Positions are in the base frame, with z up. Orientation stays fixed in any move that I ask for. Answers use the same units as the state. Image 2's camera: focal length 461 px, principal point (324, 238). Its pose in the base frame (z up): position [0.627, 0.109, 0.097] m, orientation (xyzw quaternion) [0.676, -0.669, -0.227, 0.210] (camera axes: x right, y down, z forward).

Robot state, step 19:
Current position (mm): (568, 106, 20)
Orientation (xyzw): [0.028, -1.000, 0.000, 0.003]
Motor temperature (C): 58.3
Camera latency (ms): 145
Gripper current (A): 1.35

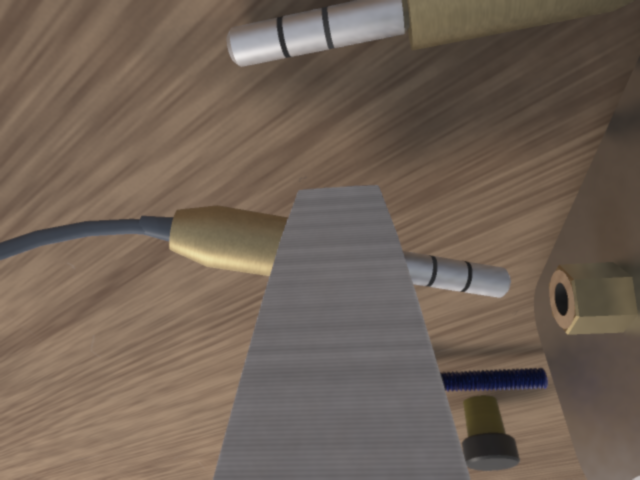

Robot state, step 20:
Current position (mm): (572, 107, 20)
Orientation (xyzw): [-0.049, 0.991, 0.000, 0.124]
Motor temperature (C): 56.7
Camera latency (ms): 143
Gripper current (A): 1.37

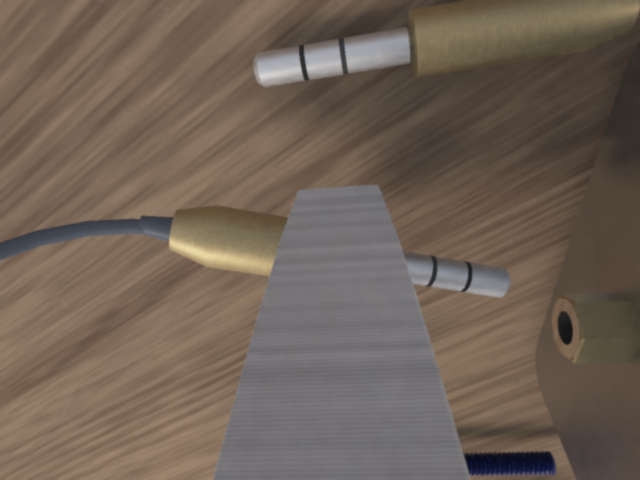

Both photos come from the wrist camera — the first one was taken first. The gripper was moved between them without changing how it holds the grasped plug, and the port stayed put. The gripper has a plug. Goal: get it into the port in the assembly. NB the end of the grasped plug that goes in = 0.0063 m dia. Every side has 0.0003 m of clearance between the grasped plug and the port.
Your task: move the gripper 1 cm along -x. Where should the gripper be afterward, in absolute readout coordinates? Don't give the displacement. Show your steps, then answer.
Now at (572, 107, 20)
Move by (-10, 0, 0)
x: 572 - 10 = 562
y: 107 + 0 = 107
z: 20 + 0 = 20
Answer: (562, 107, 20)

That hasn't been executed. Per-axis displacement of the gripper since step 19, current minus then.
(4, 1, 0)
